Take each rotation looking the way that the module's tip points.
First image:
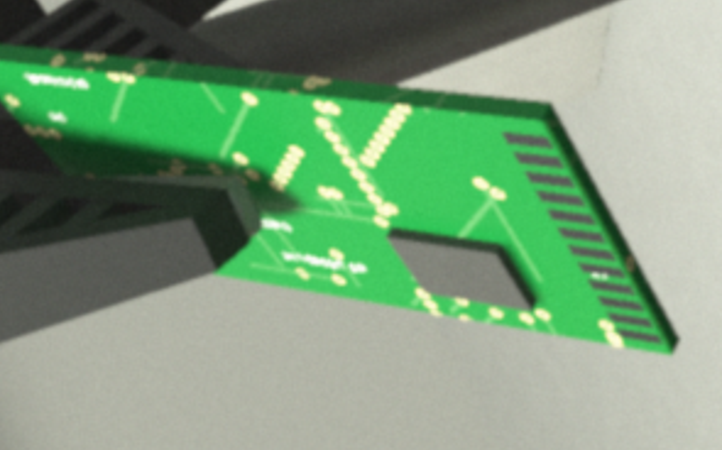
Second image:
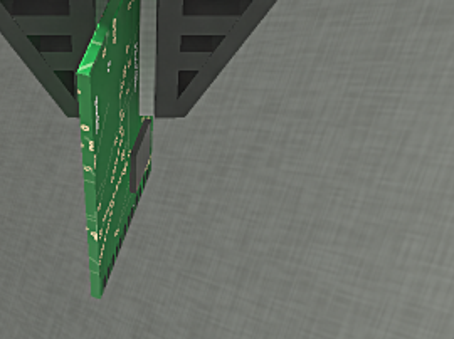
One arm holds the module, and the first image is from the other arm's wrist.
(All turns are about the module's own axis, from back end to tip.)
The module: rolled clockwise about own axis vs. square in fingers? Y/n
Yes
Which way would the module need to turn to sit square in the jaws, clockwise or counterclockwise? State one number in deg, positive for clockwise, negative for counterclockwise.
-18.6
